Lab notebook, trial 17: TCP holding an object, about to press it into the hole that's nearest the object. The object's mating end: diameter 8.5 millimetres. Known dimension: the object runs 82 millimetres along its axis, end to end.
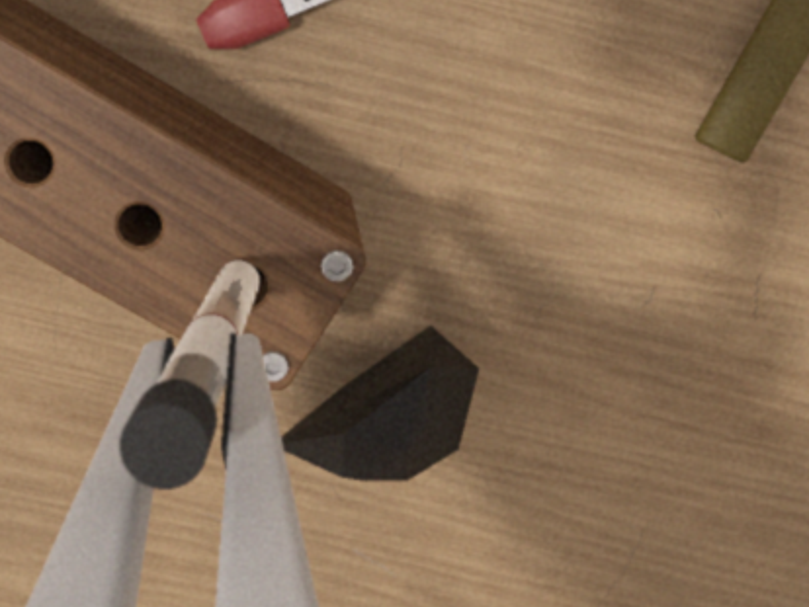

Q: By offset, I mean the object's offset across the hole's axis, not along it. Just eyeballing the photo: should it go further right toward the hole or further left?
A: It should go further right.
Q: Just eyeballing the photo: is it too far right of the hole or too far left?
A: It's too far left.
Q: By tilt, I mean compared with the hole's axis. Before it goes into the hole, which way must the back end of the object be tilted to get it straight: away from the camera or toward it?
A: The back end must be tilted 4° away from the camera.
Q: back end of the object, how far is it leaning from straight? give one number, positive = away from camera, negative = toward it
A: -4°
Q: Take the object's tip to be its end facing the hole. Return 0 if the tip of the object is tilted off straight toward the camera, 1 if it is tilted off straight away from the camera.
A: 1
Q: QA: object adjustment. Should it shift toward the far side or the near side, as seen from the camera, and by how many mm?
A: Far side, 2 mm
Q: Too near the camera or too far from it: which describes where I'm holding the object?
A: Too near the camera.
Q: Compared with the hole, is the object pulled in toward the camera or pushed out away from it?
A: Pulled in
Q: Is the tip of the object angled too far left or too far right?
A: Too far right
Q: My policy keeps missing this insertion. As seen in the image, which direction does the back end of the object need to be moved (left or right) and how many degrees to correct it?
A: Right, 3 degrees
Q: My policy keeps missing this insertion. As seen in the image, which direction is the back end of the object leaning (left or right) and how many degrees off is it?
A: Left, 3 degrees
